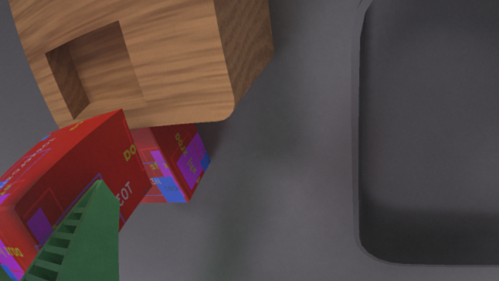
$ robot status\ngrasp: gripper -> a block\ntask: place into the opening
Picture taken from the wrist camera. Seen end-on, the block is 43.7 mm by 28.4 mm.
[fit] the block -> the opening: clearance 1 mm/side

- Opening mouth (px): (90, 77)
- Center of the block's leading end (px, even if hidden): (97, 156)
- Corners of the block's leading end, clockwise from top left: (53, 132), (122, 109), (151, 183), (81, 192)
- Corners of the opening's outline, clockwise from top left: (44, 53), (118, 20), (147, 106), (73, 120)
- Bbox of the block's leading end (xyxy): [53, 109, 151, 192]
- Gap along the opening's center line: 12 mm
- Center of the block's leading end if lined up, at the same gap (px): (67, 97)
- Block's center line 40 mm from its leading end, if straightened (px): (36, 251)
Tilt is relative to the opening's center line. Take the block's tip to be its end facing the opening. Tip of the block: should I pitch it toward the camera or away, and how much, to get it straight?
Toward, 8°
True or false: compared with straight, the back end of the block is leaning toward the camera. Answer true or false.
true
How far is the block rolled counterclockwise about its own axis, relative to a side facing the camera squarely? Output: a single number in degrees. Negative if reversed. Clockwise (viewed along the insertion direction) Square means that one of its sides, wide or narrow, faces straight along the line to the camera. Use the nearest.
-19
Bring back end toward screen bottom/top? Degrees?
Toward screen bottom, 8°
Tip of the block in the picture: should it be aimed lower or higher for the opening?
higher
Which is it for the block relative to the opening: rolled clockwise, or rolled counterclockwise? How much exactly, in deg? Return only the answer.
Counterclockwise, 3°
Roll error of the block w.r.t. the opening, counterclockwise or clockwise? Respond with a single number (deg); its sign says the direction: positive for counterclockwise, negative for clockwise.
3
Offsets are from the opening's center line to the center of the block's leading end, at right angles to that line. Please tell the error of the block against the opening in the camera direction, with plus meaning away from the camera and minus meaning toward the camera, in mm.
+9 mm
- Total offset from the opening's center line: 25 mm
